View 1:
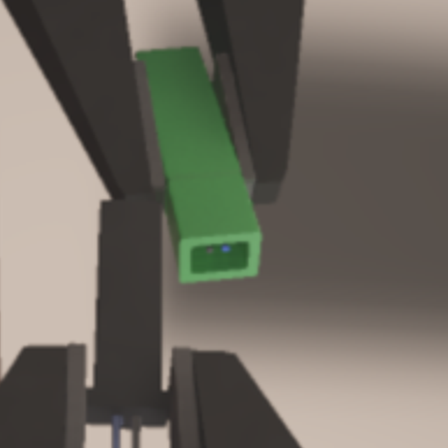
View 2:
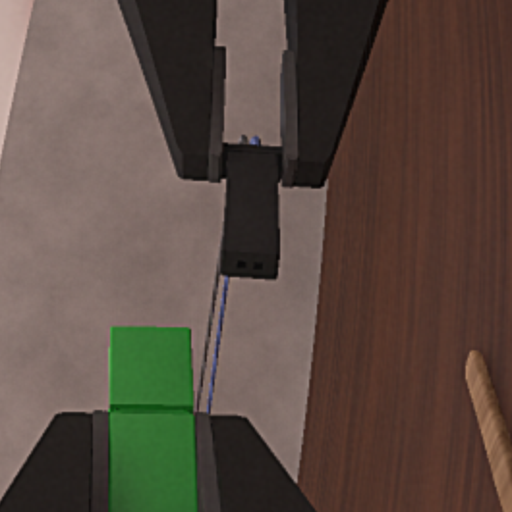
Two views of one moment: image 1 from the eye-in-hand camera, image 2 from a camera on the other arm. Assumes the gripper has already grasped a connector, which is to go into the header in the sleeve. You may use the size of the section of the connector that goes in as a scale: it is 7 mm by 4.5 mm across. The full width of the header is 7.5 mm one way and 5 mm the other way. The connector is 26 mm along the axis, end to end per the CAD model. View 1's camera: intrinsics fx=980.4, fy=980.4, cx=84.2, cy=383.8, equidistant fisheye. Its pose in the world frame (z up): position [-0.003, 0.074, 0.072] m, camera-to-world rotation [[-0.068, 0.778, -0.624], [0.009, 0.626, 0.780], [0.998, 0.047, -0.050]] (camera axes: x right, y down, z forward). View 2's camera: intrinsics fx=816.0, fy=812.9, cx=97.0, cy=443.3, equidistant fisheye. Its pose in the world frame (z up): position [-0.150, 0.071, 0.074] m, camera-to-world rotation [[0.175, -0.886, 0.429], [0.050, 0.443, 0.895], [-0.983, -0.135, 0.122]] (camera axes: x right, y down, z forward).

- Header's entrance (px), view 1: x=219, y=257
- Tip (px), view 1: x=130, y=210
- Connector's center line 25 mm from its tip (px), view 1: x=126, y=412
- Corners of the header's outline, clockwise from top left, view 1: x=190, y=246, x=250, y=240, x=247, y=269, x=190, y=274
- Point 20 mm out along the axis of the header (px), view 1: x=251, y=380
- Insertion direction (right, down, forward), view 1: [-0.09, -0.78, 0.62]
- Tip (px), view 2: x=249, y=265
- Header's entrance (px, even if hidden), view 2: x=149, y=343
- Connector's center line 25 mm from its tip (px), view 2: x=252, y=161
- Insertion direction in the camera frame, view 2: [-0.02, 0.90, -0.44]
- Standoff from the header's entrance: 3.5 mm
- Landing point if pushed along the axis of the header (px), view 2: x=252, y=288
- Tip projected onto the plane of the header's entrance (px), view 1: x=126, y=191
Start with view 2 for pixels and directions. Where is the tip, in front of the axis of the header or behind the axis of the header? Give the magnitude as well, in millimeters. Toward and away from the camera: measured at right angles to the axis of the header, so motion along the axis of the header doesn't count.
In front, 10.7 mm
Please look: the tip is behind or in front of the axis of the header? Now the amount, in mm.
In front, 10.7 mm
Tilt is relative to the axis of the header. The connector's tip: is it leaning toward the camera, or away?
toward
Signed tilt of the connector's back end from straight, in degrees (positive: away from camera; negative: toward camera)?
+14°
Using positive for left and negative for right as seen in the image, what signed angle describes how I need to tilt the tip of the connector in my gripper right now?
-6°
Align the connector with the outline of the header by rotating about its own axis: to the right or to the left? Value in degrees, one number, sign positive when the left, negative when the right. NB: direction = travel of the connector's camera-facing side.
-4
